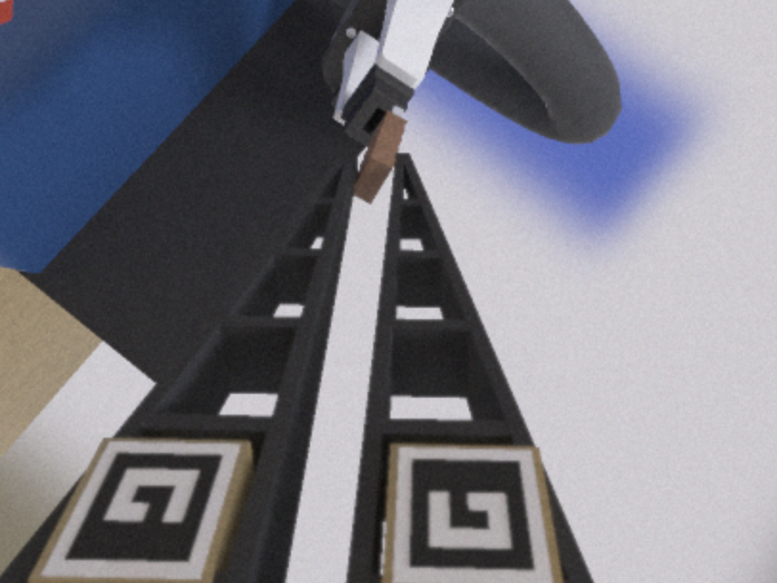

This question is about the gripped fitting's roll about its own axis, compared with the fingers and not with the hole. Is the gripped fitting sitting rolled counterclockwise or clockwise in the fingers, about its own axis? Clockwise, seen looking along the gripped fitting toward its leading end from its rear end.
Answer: clockwise
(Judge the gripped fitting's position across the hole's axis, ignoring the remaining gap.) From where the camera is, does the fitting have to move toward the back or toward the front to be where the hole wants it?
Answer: back
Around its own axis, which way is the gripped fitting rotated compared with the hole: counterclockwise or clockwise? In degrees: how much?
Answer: counterclockwise, 6°
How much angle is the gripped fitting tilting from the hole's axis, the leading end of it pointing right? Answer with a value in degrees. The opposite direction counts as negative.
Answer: 4
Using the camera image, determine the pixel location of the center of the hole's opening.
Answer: (374, 121)
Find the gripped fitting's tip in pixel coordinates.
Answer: (391, 120)
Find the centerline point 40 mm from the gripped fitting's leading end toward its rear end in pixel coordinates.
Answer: (371, 180)
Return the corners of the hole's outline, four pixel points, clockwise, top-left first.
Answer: (378, 106), (387, 112), (370, 134), (361, 129)
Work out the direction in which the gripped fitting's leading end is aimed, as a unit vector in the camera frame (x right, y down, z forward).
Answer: [0.09, -0.38, 0.92]
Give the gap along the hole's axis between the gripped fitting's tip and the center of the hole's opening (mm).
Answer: 23.9 mm
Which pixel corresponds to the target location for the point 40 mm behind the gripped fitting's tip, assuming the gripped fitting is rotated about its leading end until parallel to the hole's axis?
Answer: (383, 191)
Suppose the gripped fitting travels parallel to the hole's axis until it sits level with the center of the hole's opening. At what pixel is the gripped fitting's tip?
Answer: (395, 90)
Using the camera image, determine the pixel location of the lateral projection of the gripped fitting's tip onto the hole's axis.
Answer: (368, 154)
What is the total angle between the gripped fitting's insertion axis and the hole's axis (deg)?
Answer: 5°
